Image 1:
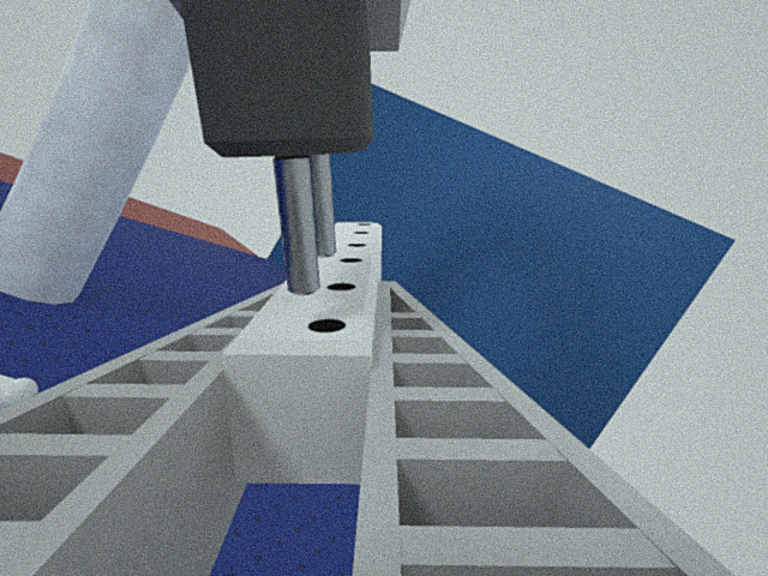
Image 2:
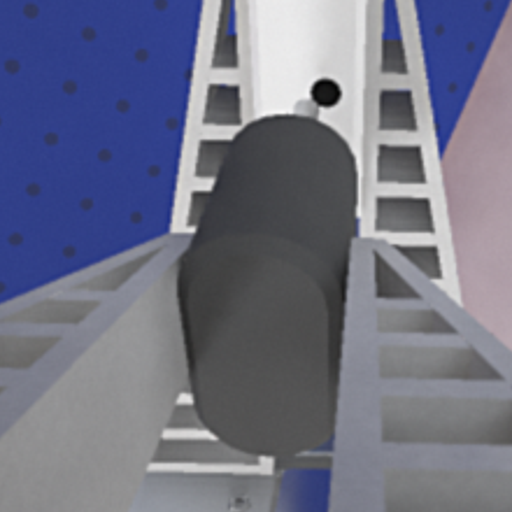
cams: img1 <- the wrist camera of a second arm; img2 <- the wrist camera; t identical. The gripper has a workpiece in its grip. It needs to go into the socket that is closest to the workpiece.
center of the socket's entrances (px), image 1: x=335, y=303
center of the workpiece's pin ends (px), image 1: x=315, y=270
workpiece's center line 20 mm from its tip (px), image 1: x=303, y=134
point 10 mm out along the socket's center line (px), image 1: x=333, y=242
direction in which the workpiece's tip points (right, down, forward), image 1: [0.03, 0.94, 0.33]
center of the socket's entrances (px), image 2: x=326, y=144
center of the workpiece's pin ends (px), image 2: x=307, y=160
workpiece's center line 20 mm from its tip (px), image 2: x=292, y=227
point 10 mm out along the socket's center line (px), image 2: x=322, y=171
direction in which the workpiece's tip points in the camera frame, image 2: [0.05, -0.60, 0.80]
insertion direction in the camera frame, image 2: [0.00, -0.56, 0.83]
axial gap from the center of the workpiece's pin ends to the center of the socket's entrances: 5.5 mm
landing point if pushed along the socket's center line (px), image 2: x=309, y=145
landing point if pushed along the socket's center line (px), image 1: x=317, y=304

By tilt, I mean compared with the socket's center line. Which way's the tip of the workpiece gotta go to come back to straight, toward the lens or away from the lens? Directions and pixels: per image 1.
Toward

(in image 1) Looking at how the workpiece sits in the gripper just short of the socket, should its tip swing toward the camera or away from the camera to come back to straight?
Its tip should swing 2° toward the camera.

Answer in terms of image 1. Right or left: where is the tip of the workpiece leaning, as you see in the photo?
right

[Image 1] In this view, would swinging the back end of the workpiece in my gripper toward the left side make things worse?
Yes

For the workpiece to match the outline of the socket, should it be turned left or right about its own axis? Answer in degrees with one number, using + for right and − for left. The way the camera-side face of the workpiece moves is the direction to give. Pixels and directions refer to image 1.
0
